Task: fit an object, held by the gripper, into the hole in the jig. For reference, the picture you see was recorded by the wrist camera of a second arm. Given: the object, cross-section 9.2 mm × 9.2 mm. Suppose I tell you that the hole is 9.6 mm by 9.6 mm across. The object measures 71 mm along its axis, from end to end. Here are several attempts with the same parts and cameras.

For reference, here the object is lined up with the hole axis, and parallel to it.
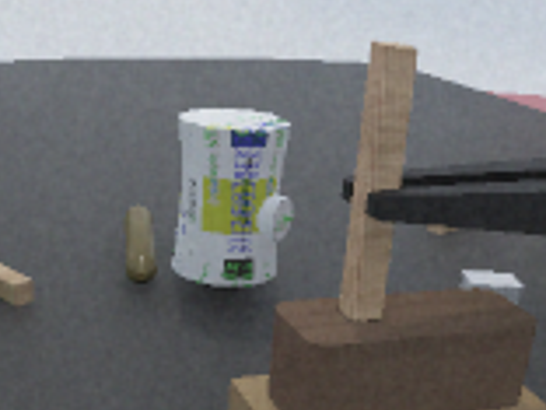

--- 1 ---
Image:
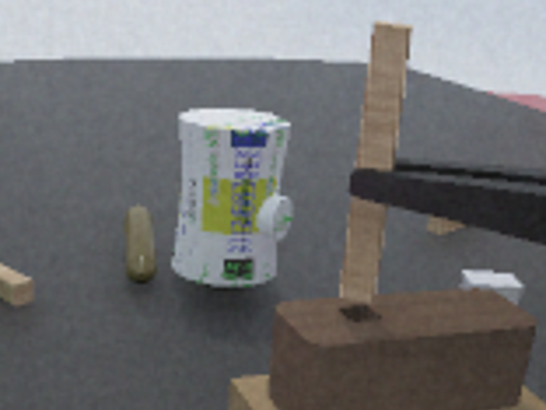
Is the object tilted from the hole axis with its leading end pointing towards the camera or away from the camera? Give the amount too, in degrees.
1.0 deg away

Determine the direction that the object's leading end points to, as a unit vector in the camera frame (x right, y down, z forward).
[-0.09, 0.88, 0.47]

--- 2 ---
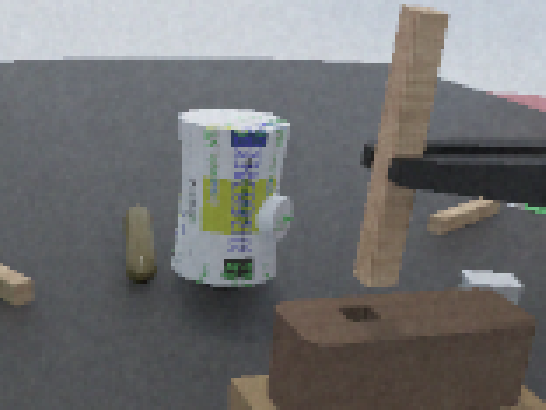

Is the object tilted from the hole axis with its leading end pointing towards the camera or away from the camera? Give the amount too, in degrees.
4.4 deg away

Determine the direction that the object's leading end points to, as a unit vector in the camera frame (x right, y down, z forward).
[-0.13, 0.84, 0.53]

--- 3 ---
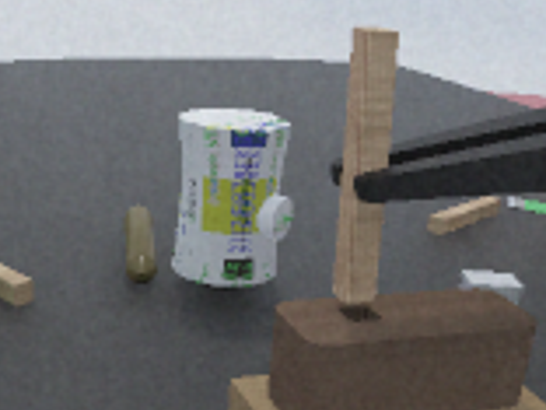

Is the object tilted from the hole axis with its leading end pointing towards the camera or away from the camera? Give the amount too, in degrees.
0.9 deg away

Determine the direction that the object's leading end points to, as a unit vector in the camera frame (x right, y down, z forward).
[-0.05, 0.88, 0.47]
